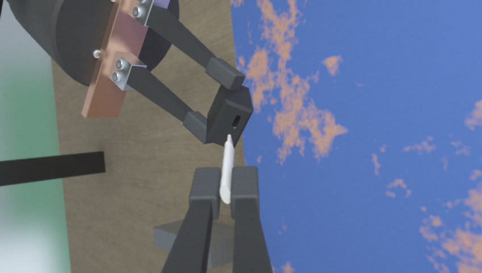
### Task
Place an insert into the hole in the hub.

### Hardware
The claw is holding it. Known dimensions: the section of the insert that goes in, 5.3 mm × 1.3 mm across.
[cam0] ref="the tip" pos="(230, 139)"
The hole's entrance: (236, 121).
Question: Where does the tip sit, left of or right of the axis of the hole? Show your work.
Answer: Tip at (230, 139), hole at (236, 121)
Gap along the axis ≈ 16.5 mm
Pushed straight in, it lands at (229, 122)
Its miss has a component of 7.4 px left
Scale that way ≈ 2.27 px/mm
Offset = 7.4 / 2.27 = 3.3 mm
=> Left

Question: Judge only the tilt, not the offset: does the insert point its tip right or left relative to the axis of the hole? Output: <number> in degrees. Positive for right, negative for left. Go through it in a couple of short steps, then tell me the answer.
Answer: Tip at (230, 139)
30 mm back along its center line: (226, 179)
If it were straight, that would be at (233, 182)
The difference has a component of 6.3 px left
At about 3.04 px/mm, that's 6.3 / 3.04 = 2.1 mm
Its back end leans asin(2.1 / 30) = 4° that way, so its tip points right
=> +4

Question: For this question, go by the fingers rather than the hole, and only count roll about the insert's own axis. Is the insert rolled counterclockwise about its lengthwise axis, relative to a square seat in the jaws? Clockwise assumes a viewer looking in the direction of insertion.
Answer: Yes

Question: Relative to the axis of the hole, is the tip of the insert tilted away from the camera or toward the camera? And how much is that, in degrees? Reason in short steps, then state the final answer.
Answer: If it were straight, the insert would be seen about 28° from end-on
It's seen about 26° from end-on
Its back end leans 28 - 26 = 2° toward the camera, so its tip points away from the camera
=> Away, 2 deg

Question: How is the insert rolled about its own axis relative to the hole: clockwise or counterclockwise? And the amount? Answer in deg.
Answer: Counterclockwise, 36 deg

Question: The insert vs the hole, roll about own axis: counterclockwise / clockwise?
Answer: Counterclockwise

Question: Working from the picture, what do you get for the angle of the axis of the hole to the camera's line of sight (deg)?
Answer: 25 deg

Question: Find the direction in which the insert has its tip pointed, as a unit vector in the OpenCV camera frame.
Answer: [0.01, -0.43, 0.90]

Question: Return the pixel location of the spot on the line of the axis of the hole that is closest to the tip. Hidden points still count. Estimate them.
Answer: (238, 139)
